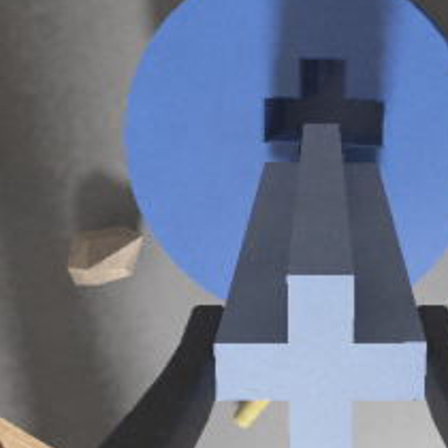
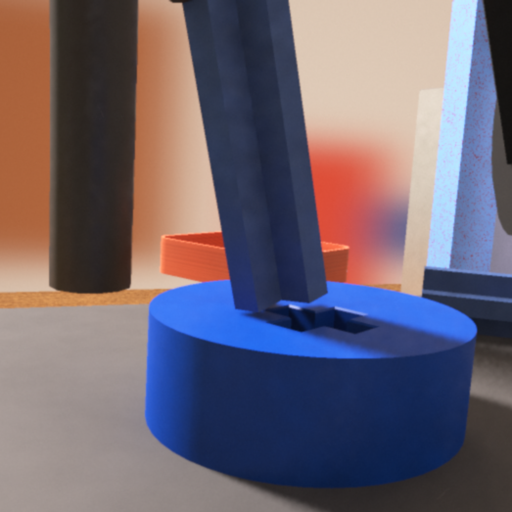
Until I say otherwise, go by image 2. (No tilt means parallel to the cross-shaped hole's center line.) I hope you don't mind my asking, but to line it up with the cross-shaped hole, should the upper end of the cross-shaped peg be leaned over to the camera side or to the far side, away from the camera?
Far side

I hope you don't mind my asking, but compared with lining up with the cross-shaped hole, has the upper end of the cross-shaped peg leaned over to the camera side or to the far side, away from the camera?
Camera side

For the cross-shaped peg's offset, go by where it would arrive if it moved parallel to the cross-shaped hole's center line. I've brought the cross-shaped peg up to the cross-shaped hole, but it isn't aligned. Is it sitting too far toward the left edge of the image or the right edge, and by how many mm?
The left edge, 17 mm

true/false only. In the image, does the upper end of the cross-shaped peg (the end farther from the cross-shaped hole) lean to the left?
true

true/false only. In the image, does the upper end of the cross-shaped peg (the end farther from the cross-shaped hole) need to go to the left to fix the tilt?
false

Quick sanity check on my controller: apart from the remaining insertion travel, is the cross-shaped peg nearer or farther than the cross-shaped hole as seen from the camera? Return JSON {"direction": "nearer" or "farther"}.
{"direction": "farther"}

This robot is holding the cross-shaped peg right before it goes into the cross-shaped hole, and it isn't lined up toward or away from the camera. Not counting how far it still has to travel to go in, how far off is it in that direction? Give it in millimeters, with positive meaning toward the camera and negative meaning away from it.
-11 mm
